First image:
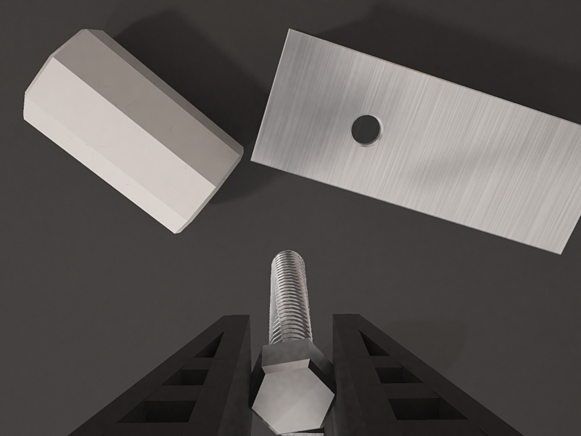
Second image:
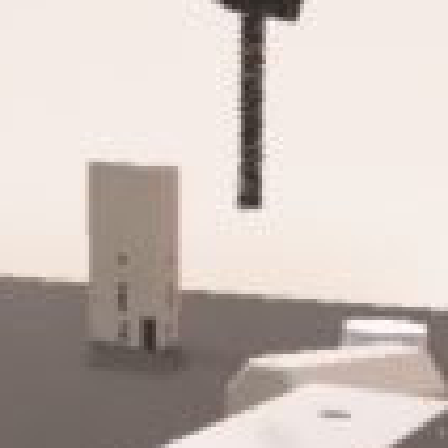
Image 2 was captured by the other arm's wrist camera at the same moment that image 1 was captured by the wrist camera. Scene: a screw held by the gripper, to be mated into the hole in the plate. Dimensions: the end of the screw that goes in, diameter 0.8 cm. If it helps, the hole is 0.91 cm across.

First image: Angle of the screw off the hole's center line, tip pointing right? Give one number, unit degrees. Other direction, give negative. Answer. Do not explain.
-1.0

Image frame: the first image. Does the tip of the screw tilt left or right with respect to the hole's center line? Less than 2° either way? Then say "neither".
neither

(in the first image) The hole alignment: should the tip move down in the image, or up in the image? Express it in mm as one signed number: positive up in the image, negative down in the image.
25.8

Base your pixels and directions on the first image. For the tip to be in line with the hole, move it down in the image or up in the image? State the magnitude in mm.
up, 25.8 mm
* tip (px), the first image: (287, 264)
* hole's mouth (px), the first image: (366, 130)
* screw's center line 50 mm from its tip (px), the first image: (293, 398)
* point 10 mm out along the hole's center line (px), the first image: (371, 135)
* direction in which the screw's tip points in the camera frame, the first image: [-0.02, -0.32, 0.95]
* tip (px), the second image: (249, 210)
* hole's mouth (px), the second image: (337, 414)
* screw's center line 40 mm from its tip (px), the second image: (253, 24)
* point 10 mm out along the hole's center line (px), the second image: (339, 371)
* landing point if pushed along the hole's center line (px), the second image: (244, 386)
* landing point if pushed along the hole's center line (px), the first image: (288, 211)
